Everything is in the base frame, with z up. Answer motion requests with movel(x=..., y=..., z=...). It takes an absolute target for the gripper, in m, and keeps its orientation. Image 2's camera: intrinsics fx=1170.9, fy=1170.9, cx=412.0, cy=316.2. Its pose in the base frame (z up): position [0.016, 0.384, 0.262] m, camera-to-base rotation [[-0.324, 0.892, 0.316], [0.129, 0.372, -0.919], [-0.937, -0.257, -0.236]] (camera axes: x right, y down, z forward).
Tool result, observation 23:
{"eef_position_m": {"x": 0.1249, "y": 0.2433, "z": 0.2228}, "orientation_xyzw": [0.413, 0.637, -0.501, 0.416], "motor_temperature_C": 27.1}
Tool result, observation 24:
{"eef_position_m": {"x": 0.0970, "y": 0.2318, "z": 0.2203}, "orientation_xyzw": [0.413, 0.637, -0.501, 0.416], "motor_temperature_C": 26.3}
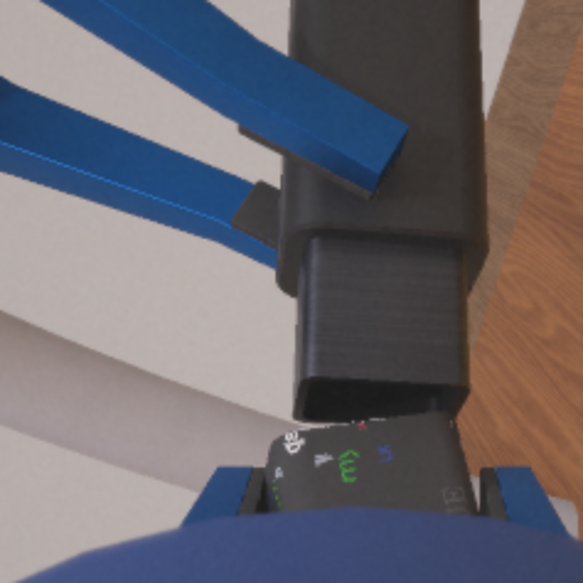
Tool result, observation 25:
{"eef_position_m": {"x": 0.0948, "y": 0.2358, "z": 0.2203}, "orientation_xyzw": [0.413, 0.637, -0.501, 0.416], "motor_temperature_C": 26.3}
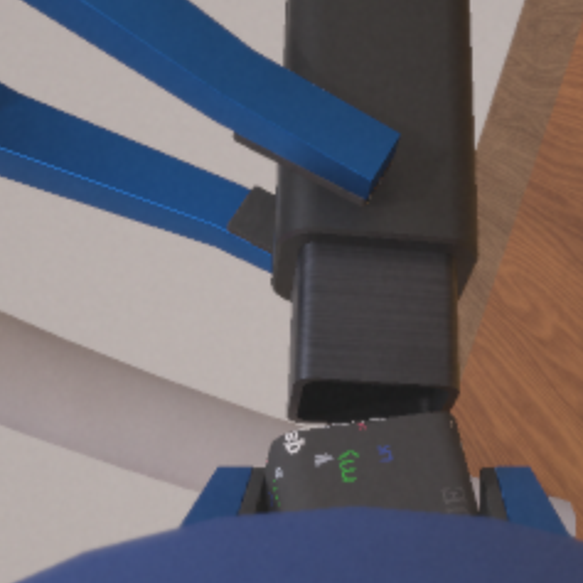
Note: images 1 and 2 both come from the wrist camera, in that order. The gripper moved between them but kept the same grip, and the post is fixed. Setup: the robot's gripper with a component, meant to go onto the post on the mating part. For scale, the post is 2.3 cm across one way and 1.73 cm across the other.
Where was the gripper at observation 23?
{"x": 0.1249, "y": 0.2433, "z": 0.2228}
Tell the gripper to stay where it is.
movel(x=0.0948, y=0.2358, z=0.2203)
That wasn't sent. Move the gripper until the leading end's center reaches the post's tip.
movel(x=0.0877, y=0.2359, z=0.2205)
